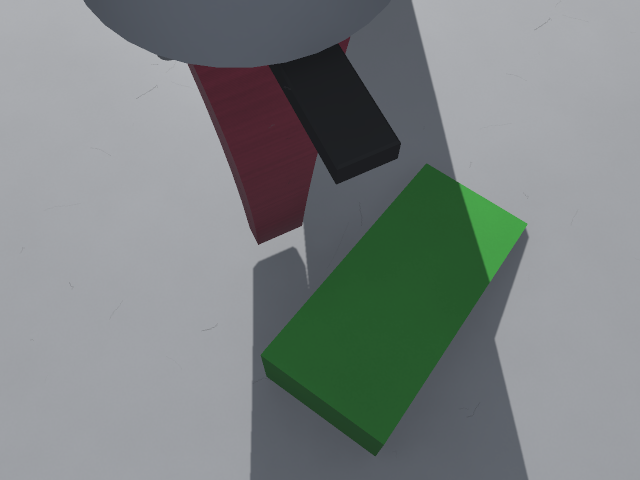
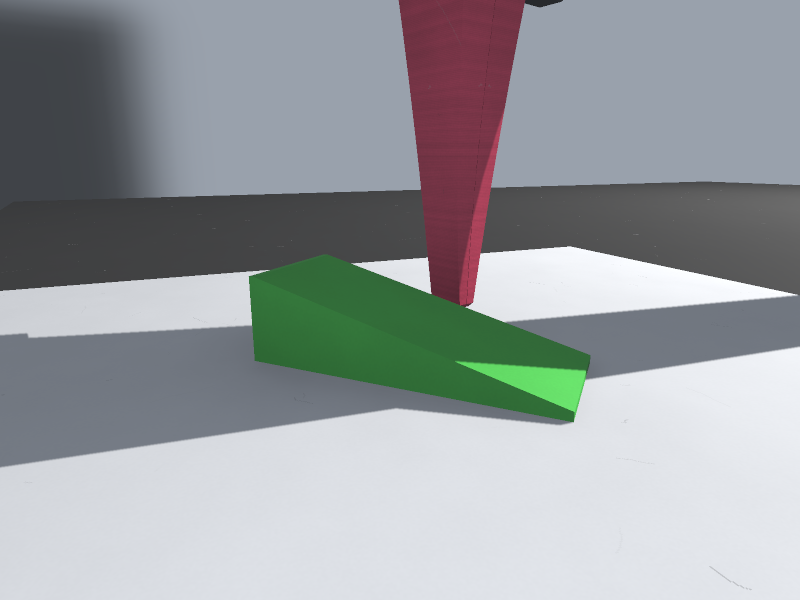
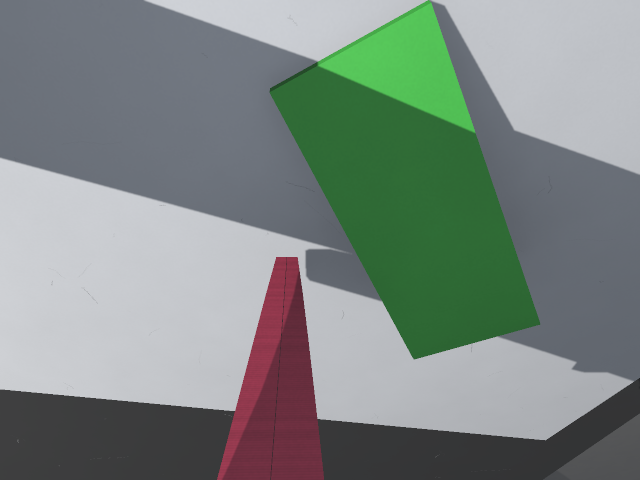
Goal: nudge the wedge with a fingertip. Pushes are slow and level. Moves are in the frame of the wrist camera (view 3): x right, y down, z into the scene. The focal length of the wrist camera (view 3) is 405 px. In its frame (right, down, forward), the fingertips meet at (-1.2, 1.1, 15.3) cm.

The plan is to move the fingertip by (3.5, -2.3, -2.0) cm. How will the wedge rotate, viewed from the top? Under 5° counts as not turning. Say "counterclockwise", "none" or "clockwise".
clockwise

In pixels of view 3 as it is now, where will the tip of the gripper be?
(389, 206)
